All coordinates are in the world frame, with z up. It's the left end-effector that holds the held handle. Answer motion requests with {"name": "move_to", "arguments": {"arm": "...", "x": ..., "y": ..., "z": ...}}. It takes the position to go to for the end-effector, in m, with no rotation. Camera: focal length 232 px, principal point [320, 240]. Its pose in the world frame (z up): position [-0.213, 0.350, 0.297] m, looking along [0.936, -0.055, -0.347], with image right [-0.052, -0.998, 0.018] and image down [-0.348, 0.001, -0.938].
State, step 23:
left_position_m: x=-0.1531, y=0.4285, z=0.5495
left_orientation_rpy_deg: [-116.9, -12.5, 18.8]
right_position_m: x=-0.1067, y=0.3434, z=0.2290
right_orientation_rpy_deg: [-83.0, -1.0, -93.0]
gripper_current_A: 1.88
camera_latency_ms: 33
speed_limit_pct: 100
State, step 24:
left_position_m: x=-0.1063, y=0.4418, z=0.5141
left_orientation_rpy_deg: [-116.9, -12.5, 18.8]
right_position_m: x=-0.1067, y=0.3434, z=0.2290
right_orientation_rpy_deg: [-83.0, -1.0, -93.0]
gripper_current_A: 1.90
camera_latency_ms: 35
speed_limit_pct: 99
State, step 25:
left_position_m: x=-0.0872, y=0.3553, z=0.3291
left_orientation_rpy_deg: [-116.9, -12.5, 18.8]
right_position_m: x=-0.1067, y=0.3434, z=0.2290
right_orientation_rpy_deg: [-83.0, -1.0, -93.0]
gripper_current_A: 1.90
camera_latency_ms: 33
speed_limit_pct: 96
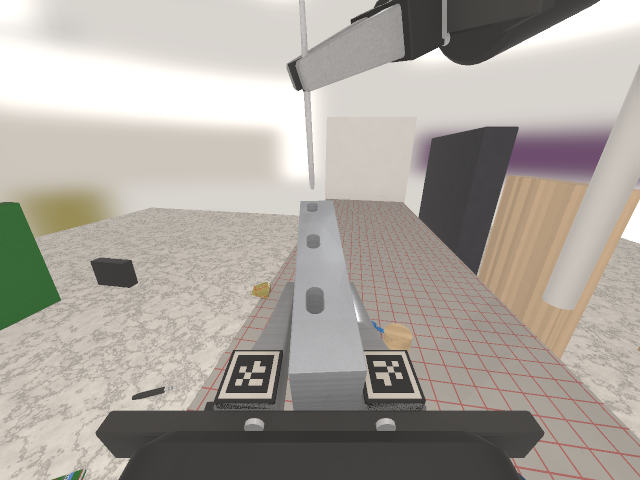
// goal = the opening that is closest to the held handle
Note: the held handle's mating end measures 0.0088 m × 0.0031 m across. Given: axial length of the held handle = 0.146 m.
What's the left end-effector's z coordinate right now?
0.3291 m

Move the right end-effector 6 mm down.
{"name": "move_to", "arguments": {"arm": "right", "x": -0.1067, "y": 0.3434, "z": 0.2230}}
